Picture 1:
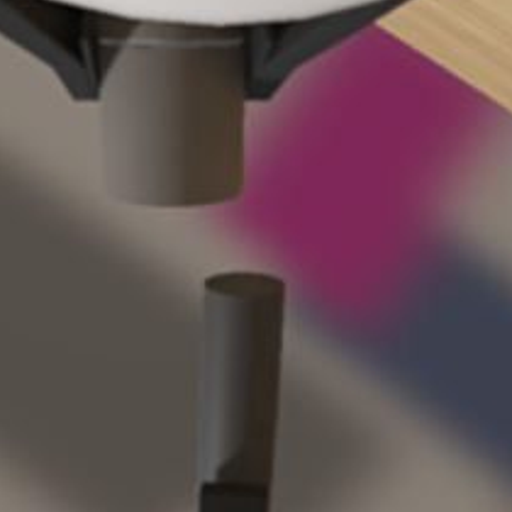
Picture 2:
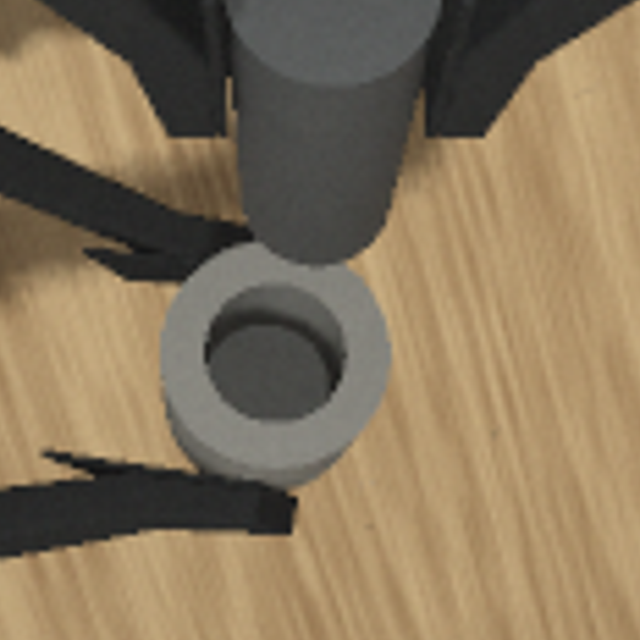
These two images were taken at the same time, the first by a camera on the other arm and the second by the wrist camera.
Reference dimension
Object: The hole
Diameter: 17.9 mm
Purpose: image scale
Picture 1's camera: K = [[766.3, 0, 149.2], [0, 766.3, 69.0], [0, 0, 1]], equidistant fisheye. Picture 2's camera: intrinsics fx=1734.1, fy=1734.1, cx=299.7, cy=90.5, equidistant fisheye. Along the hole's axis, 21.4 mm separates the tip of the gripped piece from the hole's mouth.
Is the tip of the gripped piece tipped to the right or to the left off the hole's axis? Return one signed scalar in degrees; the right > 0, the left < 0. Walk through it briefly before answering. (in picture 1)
Tip at (244, 283)
30 mm back along its center line: (239, 407)
If it were straight, that would be at (239, 404)
The difference has a component of 0.6 px to the left
At about 4.42 px/mm, that's 0.6 / 4.42 = 0.1 mm
Its tail end leans asin(0.1 / 30) = 0° that way
=> 0
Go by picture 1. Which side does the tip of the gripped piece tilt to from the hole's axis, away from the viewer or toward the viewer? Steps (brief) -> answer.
Tip at (244, 283)
30 mm back along its center line: (239, 407)
If it were straight, that would be at (239, 404)
The difference has a component of 3.2 px toward the viewer
At about 2.13 px/mm, that's 3.2 / 2.13 = 1.5 mm
Its tail end leans asin(1.5 / 30) = 3° that way, so its tip points away from the viewer
=> Away
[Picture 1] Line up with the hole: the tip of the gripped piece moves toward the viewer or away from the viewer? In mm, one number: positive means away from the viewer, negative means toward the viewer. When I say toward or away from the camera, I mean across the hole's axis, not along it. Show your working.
Tip at (244, 283), hole at (171, 189)
Gap along the axis ≈ 21.4 mm
Pushed straight in, it lands at (247, 187)
Its miss has a component of 2.5 px away from the viewer
Scale that way ≈ 1.12 px/mm
Offset = 2.5 / 1.12 = 2.2 mm
=> -2.2
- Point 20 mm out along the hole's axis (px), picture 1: (171, 280)
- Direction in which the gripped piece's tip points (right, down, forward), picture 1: [0.01, -1.00, -0.03]
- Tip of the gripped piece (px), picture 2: (316, 192)
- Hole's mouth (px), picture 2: (275, 352)
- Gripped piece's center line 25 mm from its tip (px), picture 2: (321, 130)
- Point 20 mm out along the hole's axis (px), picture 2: (284, 324)
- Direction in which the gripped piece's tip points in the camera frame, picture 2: [-0.01, 0.31, 0.95]
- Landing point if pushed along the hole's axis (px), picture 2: (304, 234)
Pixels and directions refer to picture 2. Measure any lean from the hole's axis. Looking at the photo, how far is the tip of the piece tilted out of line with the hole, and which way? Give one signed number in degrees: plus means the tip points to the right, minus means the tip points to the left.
3°
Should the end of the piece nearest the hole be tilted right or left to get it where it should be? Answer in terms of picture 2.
left
